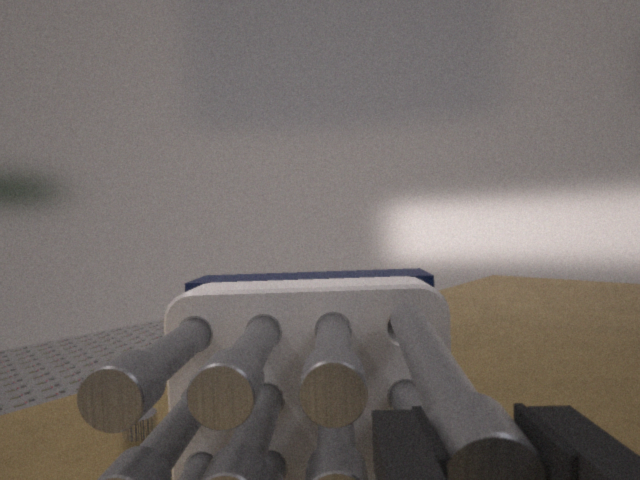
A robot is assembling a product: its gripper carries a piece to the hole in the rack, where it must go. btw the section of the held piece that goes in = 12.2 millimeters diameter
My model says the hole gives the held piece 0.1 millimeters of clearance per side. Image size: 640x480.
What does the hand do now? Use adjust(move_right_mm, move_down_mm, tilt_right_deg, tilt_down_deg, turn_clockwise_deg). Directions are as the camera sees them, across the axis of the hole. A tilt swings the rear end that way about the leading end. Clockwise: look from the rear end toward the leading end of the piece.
adjust(0.4, 5.7, 1, -4, 0)
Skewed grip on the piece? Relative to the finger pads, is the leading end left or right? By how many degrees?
2 degrees right
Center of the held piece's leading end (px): (407, 319)
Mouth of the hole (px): (403, 328)
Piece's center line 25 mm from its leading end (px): (420, 345)
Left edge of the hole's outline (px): (387, 328)
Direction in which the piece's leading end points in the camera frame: [0.05, -0.12, 0.99]
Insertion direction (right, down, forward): [0.03, -0.05, 1.00]
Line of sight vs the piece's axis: 20 degrees
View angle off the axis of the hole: 18 degrees
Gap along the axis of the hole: 9.0 mm
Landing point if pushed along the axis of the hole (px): (402, 313)
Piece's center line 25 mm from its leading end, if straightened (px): (422, 338)
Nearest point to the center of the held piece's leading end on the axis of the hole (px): (408, 334)
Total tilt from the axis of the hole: 5 degrees
